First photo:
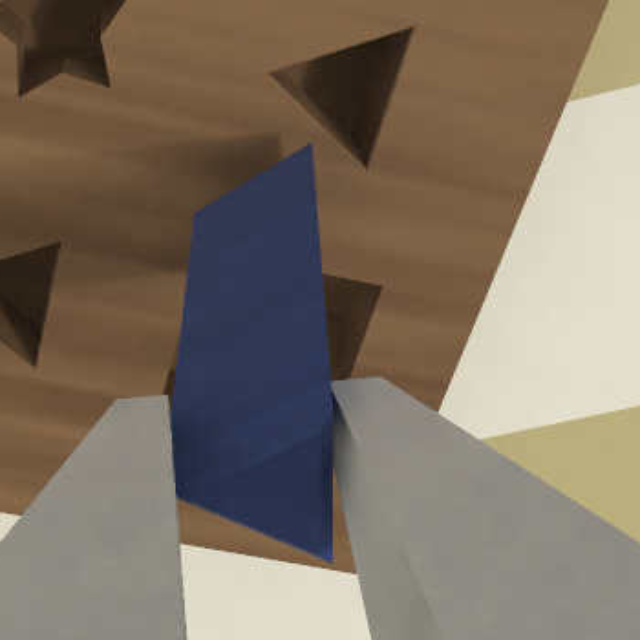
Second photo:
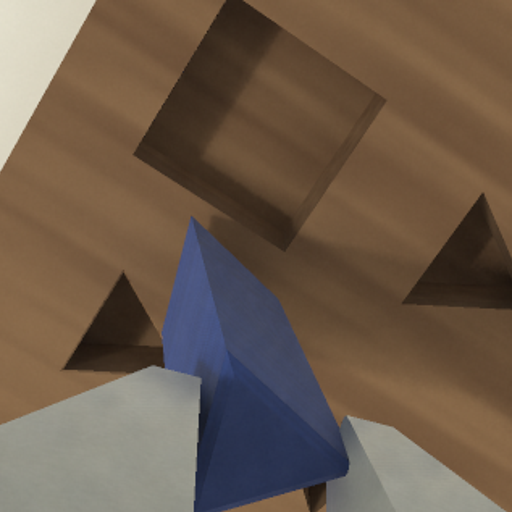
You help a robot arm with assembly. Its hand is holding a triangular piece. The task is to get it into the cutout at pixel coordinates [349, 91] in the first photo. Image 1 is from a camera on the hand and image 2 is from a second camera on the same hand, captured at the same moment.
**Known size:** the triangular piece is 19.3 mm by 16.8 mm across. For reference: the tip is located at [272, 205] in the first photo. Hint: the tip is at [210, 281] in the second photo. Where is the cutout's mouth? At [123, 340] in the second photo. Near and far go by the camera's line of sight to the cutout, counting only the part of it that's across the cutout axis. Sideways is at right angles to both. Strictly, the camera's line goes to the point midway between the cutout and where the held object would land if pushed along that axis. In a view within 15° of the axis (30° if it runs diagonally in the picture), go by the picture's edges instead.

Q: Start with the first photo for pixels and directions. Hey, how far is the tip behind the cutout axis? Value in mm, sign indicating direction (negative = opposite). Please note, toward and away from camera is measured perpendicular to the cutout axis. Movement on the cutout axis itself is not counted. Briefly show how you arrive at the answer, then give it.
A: The first photo: tip at [272, 205], cutout at [349, 91]
The second photo: tip at [210, 281], cutout at [123, 340]
Let g be the gap along the axis, d the offset away from the first photo's camera, and s the offset to the right in the first photo
s ≈ -15.5 mm
In the first photo it looks 8.1 mm out along the axis: 0.33 g + 0.94 d + 0.13 s = 8.1
In the second photo it looks -13.6 mm out along the axis: 0.35 g - 0.84 d + 0.41 s = -13.6
Solving: g = 2.8 mm, d = 9.8 mm
Answer: +9.8
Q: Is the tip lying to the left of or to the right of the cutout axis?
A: left
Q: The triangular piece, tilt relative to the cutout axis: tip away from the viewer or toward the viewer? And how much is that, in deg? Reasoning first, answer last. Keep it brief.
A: Tip at [272, 205]
50 mm back along its center line: [274, 398]
If it were straight, that would be at [321, 377]
The difference has a component of 4.1 px away from the viewer
At about 7.96 px/mm, that's 4.1 / 7.96 = 0.5 mm
Its rear end leans asin(0.5 / 50) = 1° that way, so its tip points toward the viewer
Answer: toward, 1°
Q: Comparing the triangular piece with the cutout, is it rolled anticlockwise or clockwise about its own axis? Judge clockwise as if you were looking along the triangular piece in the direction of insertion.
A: anticlockwise
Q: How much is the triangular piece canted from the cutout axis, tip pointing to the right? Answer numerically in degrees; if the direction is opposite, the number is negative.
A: +6
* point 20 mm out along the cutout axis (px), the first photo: [374, 138]
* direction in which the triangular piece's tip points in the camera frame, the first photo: [0.10, -0.58, 0.81]
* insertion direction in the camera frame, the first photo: [0.00, -0.53, 0.85]
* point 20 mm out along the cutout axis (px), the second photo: [106, 385]
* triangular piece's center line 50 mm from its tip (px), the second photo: [240, 393]
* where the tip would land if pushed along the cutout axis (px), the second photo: [210, 276]
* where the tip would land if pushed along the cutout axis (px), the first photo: [270, 198]
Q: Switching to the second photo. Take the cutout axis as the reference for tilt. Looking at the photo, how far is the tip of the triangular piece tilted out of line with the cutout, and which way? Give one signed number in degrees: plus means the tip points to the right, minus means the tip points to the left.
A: -6°
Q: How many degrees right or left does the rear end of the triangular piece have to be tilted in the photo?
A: 6° left.
